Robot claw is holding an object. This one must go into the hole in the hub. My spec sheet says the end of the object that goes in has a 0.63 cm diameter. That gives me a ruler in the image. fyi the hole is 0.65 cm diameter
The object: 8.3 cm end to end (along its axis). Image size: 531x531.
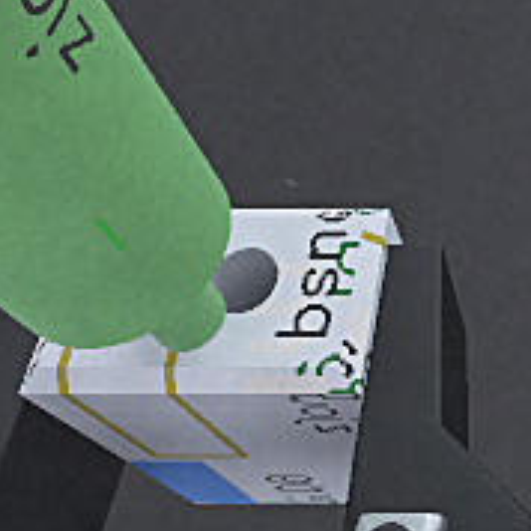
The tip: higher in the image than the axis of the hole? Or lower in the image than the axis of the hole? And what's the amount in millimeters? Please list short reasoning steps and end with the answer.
Tip at (191, 318), hole at (243, 280)
Gap along the axis ≈ 0.2 mm
Pushed straight in, it lands at (192, 319)
Its miss has a component of 40.8 px down in the image
Scale that way ≈ 10.81 px/mm
Offset = 40.8 / 10.81 = 3.8 mm
Answer: 3.8 mm lower
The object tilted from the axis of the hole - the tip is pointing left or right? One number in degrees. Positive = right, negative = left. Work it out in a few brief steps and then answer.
Tip at (191, 318)
30 mm back along its center line: (44, 157)
If it were straight, that would be at (38, 155)
The difference has a component of 6.3 px right
At about 14.84 px/mm, that's 6.3 / 14.84 = 0.4 mm
Its tail end leans asin(0.4 / 30) = 1° that way, so its tip points left
Answer: -1
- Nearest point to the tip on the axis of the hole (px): (242, 279)
